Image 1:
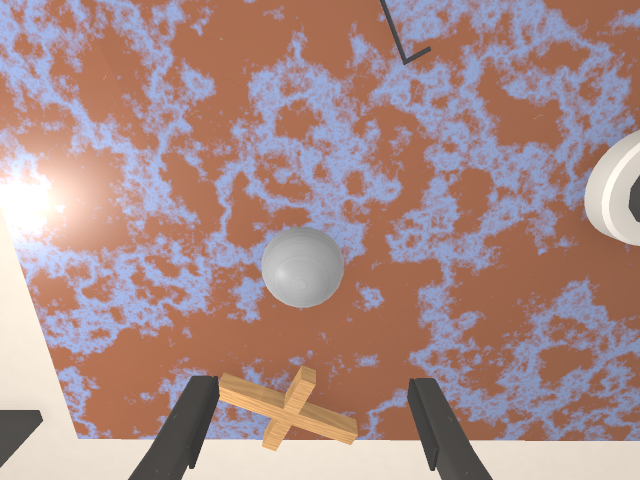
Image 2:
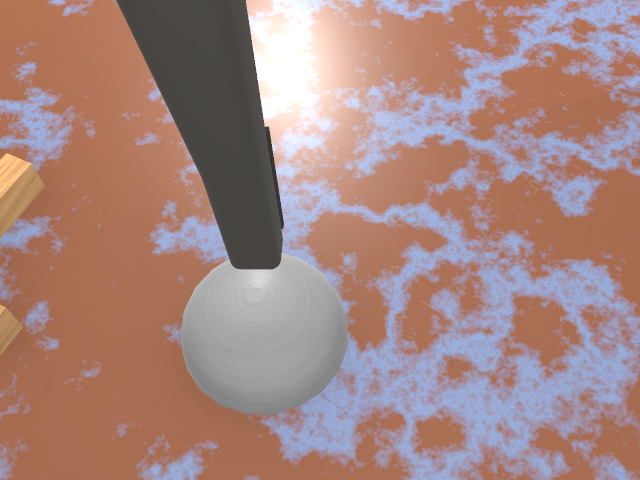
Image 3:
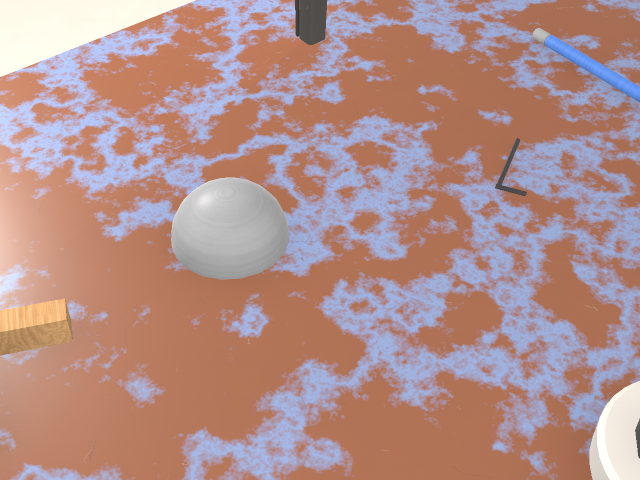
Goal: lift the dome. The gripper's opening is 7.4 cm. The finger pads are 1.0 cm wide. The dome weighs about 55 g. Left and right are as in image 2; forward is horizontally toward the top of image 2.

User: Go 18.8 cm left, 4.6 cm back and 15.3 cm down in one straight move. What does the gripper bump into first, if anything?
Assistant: The cross-shaped block
